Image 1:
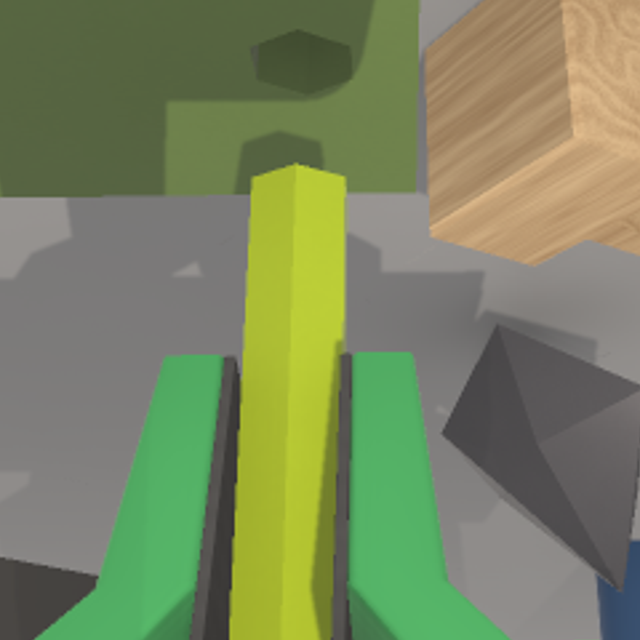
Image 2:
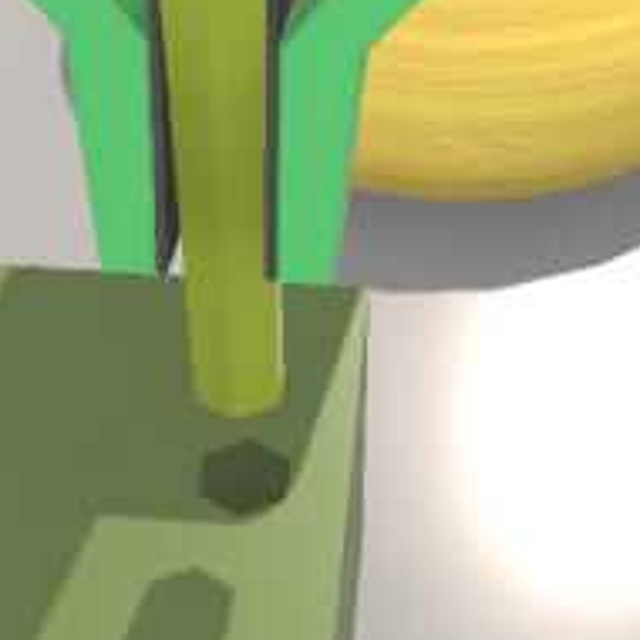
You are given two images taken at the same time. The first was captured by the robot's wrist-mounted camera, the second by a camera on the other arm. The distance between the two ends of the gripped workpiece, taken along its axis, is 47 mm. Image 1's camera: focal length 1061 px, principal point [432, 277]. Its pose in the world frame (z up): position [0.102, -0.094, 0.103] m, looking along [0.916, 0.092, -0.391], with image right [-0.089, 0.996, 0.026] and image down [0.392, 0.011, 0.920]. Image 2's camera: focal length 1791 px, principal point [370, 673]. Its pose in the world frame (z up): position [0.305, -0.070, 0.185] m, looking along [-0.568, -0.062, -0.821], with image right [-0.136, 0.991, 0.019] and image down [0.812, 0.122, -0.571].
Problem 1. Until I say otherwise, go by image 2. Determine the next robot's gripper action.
It's lined up and straight, so slide it straight in.
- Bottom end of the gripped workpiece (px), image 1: [300, 189]
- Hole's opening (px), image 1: [302, 63]
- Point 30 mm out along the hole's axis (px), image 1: [294, 367]
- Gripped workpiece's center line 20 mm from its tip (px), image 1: [294, 406]
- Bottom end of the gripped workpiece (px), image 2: [240, 384]
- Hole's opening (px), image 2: [243, 476]
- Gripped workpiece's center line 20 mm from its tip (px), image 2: [230, 222]
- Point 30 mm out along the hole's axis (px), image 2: [230, 254]
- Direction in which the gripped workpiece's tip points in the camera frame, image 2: [-0.02, 0.57, 0.82]
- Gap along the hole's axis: 13 mm
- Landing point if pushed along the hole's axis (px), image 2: [245, 475]
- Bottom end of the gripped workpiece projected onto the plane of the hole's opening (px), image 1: [304, 62]
